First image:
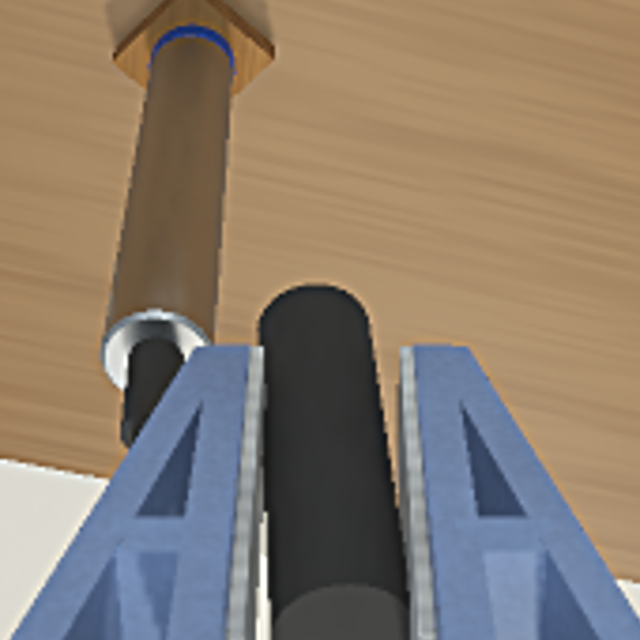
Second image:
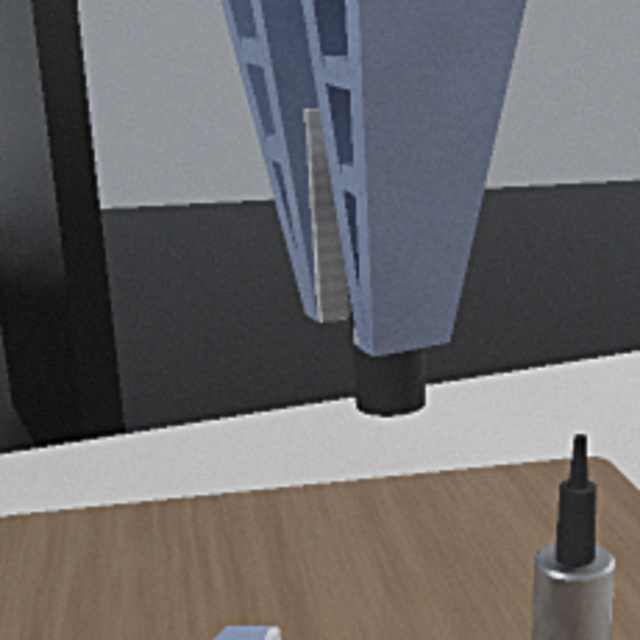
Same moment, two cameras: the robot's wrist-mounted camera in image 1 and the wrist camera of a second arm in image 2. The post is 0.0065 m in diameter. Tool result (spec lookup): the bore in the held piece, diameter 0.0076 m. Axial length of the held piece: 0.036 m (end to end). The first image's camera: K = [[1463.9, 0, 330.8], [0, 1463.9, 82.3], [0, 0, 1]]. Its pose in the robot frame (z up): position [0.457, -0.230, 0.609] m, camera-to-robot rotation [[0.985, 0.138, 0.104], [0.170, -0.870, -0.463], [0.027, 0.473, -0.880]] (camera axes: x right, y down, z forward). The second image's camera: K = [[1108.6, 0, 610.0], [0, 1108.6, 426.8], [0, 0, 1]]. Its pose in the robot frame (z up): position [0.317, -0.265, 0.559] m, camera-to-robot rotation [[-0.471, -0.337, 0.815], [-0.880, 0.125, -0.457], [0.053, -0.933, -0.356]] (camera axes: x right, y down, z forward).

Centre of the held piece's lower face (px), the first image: (313, 328)
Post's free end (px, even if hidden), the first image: (140, 491)
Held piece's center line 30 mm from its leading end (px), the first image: (337, 571)
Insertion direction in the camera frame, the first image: [-0.03, -0.47, 0.88]
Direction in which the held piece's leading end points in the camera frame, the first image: [-0.07, -0.46, 0.89]
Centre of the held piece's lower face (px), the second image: (391, 406)
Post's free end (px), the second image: (580, 435)
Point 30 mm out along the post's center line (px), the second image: (589, 244)
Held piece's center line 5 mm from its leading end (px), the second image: (389, 375)
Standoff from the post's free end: 3.4 mm
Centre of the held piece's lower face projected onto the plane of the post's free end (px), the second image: (391, 427)
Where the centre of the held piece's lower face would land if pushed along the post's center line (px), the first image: (312, 306)
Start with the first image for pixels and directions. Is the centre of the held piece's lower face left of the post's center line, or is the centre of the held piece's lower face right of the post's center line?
Right
